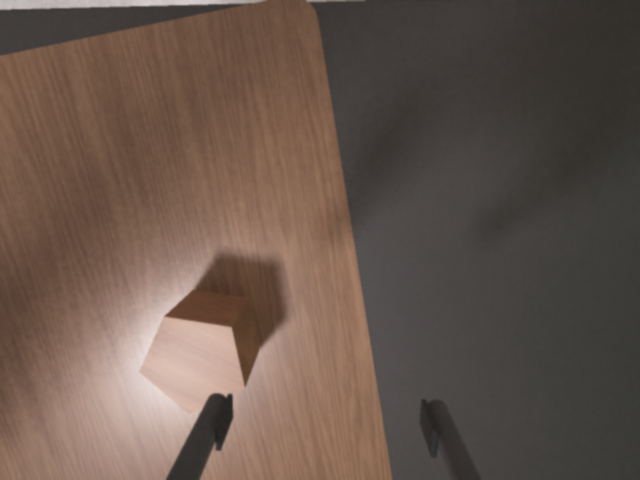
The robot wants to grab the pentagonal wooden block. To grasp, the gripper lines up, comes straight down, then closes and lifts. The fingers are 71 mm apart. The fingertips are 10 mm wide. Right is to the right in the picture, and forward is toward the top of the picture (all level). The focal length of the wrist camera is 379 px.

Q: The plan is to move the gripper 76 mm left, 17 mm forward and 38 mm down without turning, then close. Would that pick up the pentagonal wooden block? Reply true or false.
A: false

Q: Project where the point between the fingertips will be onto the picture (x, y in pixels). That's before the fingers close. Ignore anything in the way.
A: (166, 322)
